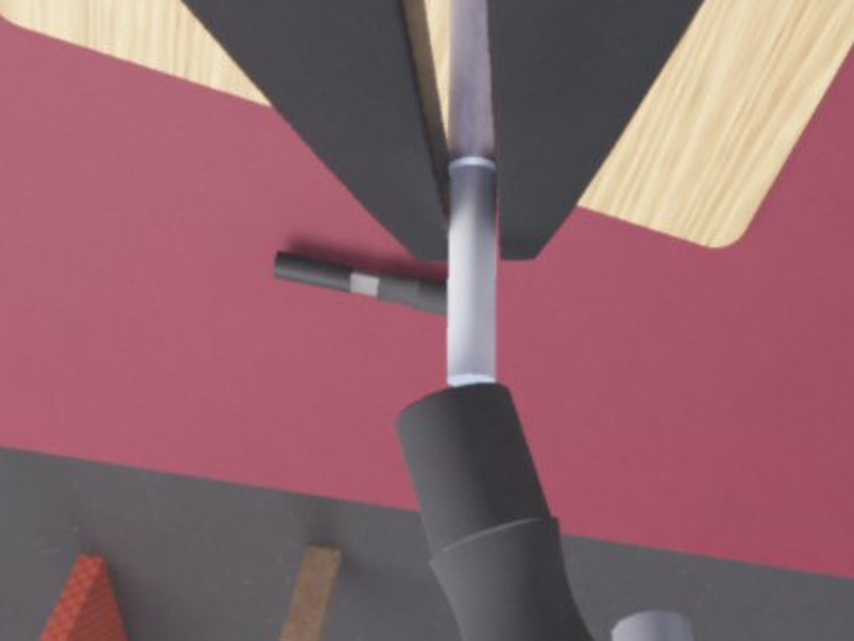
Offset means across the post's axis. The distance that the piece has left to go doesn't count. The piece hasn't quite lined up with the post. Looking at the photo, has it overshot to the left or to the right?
It has overshot to the left.
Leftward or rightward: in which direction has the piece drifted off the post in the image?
Leftward
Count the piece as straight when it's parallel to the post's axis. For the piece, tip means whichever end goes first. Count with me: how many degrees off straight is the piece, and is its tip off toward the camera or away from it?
5 degrees, away from the camera.
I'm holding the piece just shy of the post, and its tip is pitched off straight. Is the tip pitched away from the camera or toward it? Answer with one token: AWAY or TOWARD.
AWAY
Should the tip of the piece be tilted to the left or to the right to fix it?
The tip should be tilted to the right.
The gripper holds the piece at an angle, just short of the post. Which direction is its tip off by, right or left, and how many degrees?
Left, 17 degrees
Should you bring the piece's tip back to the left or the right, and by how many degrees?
The right, 17°
